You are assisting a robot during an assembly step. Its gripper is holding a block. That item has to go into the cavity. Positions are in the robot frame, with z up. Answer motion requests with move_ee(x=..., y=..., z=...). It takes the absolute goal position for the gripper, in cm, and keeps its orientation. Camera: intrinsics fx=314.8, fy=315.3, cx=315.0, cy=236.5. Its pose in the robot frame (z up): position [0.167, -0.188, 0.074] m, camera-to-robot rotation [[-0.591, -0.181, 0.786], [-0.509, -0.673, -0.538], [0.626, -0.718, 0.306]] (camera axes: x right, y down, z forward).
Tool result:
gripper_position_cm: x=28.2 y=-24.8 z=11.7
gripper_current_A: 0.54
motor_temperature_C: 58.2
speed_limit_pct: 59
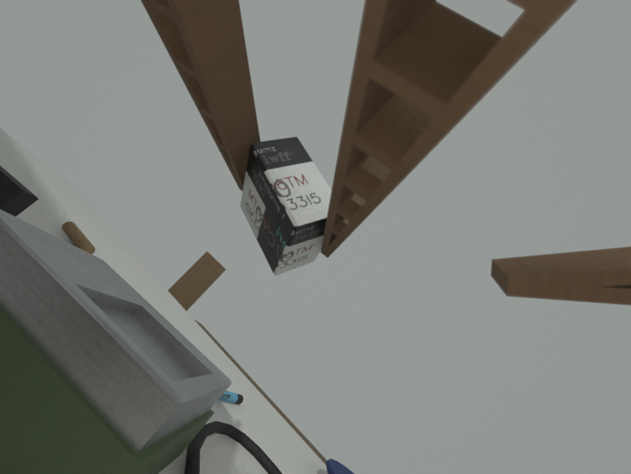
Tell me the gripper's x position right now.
28.2
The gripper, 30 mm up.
move_ee(x=28.2, y=-24.8, z=14.7)
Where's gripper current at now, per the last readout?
0.54 A
